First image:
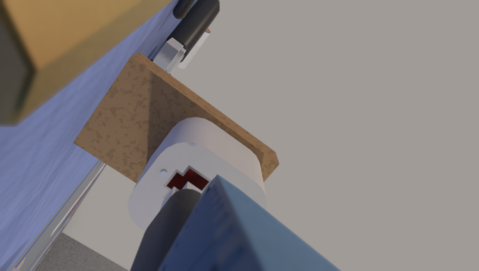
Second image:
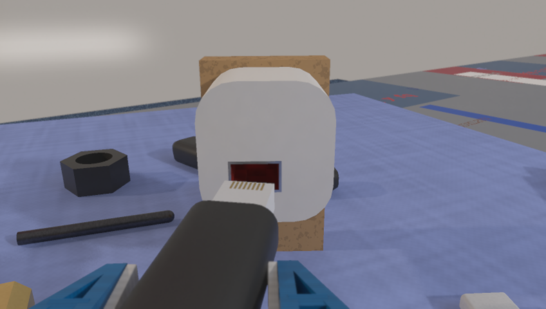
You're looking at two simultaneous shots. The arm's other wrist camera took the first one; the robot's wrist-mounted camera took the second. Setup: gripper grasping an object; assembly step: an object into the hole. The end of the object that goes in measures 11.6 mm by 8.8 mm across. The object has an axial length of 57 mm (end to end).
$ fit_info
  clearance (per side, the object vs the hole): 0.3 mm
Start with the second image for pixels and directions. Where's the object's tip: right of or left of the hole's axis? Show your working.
Tip at (249, 194), hole at (255, 177)
Gap along the axis ≈ 10.5 mm
Pushed straight in, it lands at (251, 177)
Its miss has a component of 3.9 px left
Scale that way ≈ 3.91 px/mm
Offset = 3.9 / 3.91 = 1.0 mm
So: Left
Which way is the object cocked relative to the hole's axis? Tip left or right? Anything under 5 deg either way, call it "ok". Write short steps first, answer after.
Tip at (249, 194)
30 mm back along its center line: (210, 277)
If it were straight, that would be at (244, 270)
The difference has a component of 33.5 px left
At about 6.09 px/mm, that's 33.5 / 6.09 = 5.5 mm
Its rear end leans asin(5.5 / 30) = 11° that way, so its tip points right
So: Right
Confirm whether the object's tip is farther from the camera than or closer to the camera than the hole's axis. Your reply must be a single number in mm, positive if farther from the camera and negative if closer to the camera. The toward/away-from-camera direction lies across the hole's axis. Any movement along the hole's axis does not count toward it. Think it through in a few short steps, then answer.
The second image: tip at (249, 194), hole at (255, 177)
The first image: tip at (185, 204), hole at (187, 189)
Let g be the gap along the axis, d the offset away from the second image's camera, and s the offset to the right in the second image
s ≈ -1.0 mm
In the second image it looks 4.1 mm out along the axis: 0.38 g + 0.93 d + 0.01 s = 4.1
In the first image it looks 4.1 mm out along the axis: 0.47 g - 0.41 d + 0.78 s = 4.1
Solving: g = 10.5 mm, d = 0.1 mm
So: +0.1
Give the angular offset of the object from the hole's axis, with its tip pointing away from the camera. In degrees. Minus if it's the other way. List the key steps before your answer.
Tip at (249, 194)
30 mm back along its center line: (210, 277)
If it were straight, that would be at (244, 270)
The difference has a component of 10.0 px farther from the camera
At about 5.16 px/mm, that's 10.0 / 5.16 = 1.9 mm
Its rear end leans asin(1.9 / 30) = 4° that way, so its tip points closer to the camera
So: -4
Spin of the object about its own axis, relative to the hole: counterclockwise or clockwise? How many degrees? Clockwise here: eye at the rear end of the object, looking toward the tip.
0 deg
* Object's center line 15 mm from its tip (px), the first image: (181, 226)
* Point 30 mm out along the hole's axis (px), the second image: (252, 237)
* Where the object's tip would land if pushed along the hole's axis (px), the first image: (189, 187)
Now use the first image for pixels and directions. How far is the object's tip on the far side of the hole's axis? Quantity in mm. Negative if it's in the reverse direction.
-1.0
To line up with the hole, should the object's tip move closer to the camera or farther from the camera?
Farther
